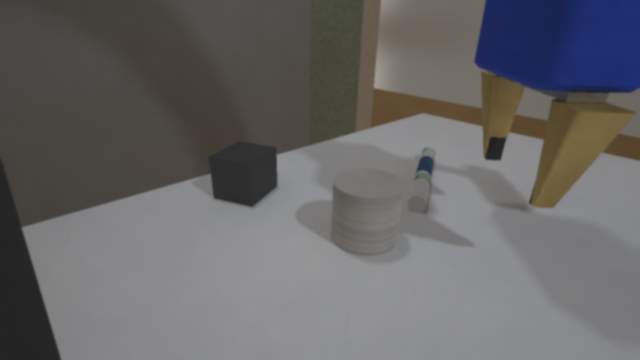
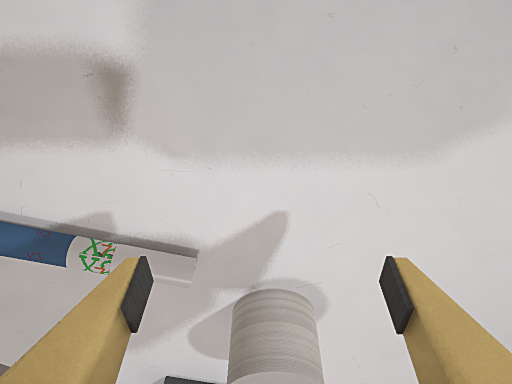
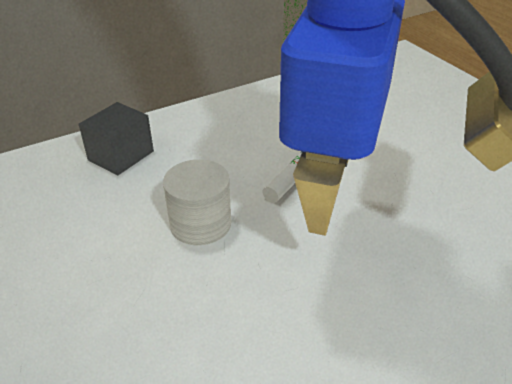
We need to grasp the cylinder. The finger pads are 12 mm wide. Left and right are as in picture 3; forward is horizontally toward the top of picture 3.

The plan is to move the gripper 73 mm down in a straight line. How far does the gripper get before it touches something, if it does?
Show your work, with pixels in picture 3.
Path of the gripper's tip: [329, 195] to [322, 263]
Height above the table: 52 mm to -21 mm
After 52 mm, a finger hits the table at [321, 281].
Answer: About 52 mm
